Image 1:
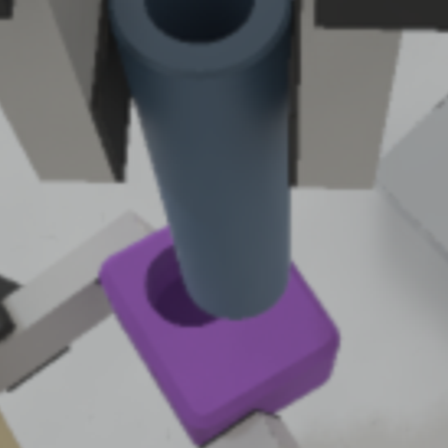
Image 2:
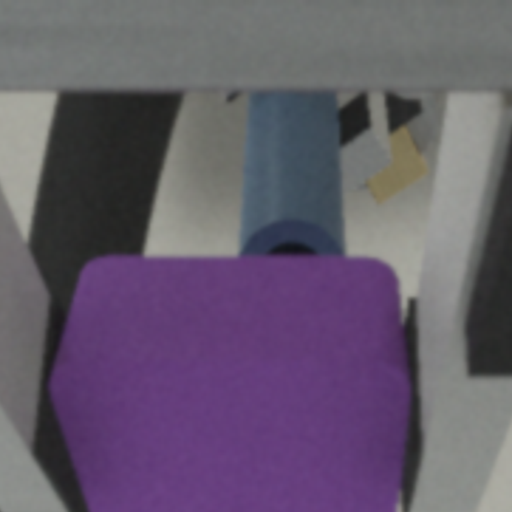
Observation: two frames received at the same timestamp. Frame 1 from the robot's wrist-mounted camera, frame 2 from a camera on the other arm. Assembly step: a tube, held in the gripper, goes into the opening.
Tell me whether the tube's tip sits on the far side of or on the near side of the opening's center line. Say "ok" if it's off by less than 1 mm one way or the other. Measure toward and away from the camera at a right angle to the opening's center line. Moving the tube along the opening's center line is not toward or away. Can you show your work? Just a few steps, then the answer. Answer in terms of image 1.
Image 1: leading end at [236, 269], opening at [191, 283]
Image 2: leading end at [292, 274], opening at [203, 353]
Let g be the gap along the axis, d the offset away from image 1's camera, and s the offset to the right in image 1
s ≈ 9.2 mm
In image 1 it looks 1.1 mm out along the axis: 0.38 g + 0.92 d - 0.06 s = 1.1
In image 2 it looks 15.9 mm out along the axis: 0.58 g - 0.49 d - 0.65 s = 15.9
Solving: g = 29.1 mm, d = -10.2 mm
Answer: Near side

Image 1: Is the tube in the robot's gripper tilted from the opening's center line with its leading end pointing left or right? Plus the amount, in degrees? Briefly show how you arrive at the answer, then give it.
Leading end at [236, 269]
50 mm back along its center line: [217, 123]
If it were straight, that would be at [228, 123]
The difference has a component of 11.1 px left
At about 7.53 px/mm, that's 11.1 / 7.53 = 1.5 mm
Its back end leans asin(1.5 / 50) = 2° that way, so its leading end points right
Answer: Right, 2°

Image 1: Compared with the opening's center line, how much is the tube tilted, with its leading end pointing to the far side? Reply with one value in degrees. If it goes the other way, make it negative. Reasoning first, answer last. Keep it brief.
If it were straight, the tube would be seen about 23° from end-on
It's seen about 23° from end-on
Its back end leans 23 - 23 = 0°
Answer: 0
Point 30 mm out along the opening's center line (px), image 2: [217, 248]
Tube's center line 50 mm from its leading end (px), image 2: [292, 136]
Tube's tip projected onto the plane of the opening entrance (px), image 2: [289, 377]
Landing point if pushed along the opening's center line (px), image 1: [239, 322]

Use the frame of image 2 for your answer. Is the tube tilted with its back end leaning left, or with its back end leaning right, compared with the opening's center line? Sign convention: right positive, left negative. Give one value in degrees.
-1

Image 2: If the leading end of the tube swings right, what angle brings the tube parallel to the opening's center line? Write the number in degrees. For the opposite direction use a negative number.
-1
